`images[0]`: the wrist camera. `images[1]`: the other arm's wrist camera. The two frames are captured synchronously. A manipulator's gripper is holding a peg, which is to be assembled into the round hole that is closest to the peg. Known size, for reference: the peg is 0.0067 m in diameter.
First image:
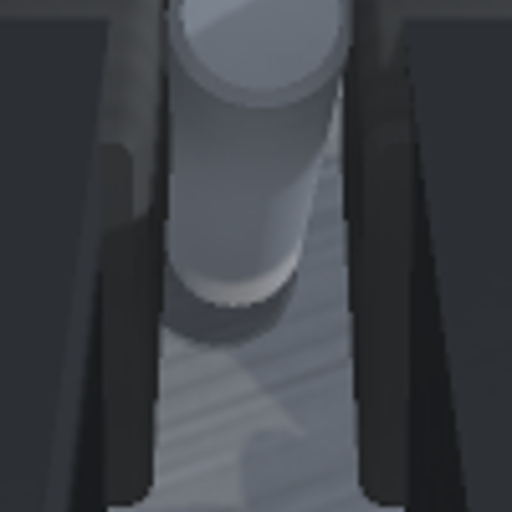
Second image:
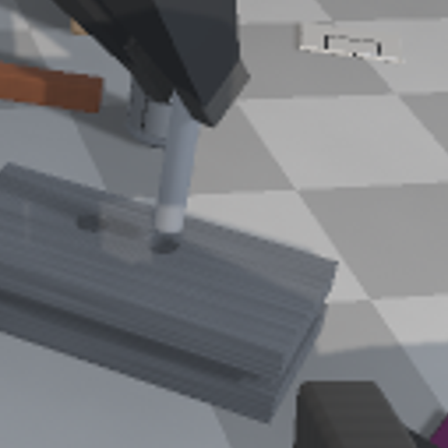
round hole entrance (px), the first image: [214, 268]
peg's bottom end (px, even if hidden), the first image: [233, 240]
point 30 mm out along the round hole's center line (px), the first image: [205, 124]
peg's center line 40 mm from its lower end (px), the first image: [256, 53]
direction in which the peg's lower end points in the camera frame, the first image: [-0.03, 0.31, 0.95]
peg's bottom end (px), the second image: [168, 226]
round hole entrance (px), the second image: [161, 243]
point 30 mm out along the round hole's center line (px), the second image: [178, 129]
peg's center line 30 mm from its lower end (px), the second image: [185, 113]
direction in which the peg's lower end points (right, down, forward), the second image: [-0.06, 0.77, 0.64]
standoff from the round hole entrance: 5.1 mm
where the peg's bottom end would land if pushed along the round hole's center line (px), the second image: [165, 245]
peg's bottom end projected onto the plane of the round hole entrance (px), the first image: [234, 261]

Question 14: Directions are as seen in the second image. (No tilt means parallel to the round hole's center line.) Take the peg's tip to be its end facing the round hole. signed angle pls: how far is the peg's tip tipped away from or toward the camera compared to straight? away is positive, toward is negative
+3°

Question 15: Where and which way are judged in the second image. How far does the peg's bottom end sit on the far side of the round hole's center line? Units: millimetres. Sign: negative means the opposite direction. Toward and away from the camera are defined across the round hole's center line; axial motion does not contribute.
-0.3

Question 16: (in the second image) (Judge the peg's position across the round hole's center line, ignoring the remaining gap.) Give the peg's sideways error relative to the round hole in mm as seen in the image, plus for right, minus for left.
+1.0 mm

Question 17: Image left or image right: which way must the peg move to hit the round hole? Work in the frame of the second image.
Image left
